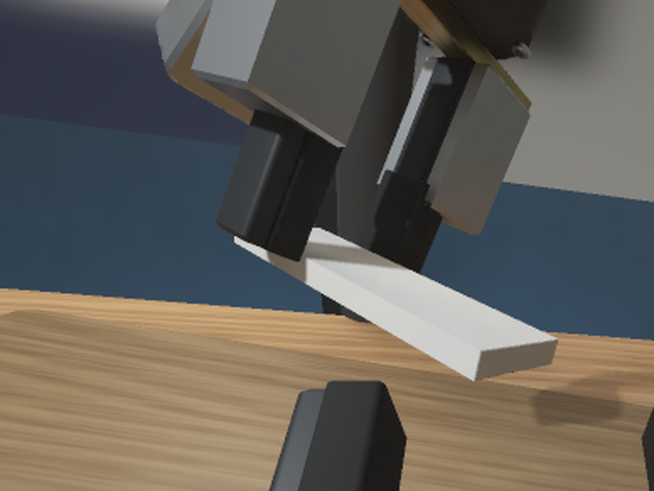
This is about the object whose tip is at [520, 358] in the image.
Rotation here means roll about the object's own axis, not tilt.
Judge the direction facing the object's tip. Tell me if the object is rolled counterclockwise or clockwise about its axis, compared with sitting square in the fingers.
Counterclockwise

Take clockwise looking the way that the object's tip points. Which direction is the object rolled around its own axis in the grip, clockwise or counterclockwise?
Clockwise

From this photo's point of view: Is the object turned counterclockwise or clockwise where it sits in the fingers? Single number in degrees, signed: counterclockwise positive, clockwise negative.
17.5

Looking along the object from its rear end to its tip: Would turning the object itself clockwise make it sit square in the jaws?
No
